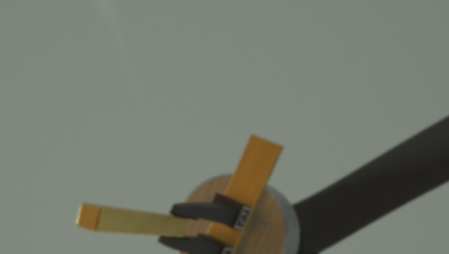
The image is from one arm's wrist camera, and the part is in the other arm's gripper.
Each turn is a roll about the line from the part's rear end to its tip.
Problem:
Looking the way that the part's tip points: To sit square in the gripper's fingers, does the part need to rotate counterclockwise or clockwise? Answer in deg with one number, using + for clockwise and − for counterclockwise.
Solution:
-10
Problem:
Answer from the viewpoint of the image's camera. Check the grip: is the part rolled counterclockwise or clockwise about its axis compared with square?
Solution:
counterclockwise
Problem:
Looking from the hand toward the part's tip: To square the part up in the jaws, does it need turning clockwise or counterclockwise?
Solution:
counterclockwise
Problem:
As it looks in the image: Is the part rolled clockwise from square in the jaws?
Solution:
no
